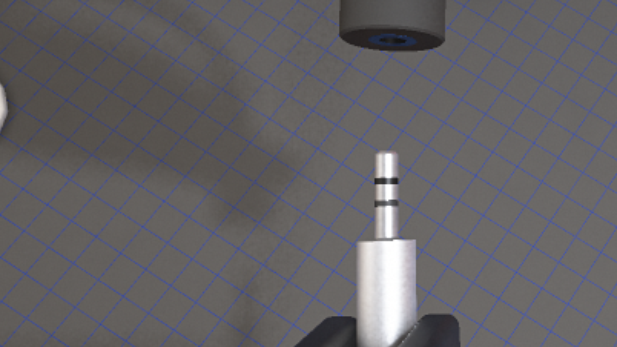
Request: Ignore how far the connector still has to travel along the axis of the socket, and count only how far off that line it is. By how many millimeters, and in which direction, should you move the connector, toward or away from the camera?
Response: 5 mm toward the camera

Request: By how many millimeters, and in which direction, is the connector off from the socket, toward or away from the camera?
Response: 5 mm away from the camera

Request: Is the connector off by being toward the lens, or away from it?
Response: Away from the lens, 5 mm.
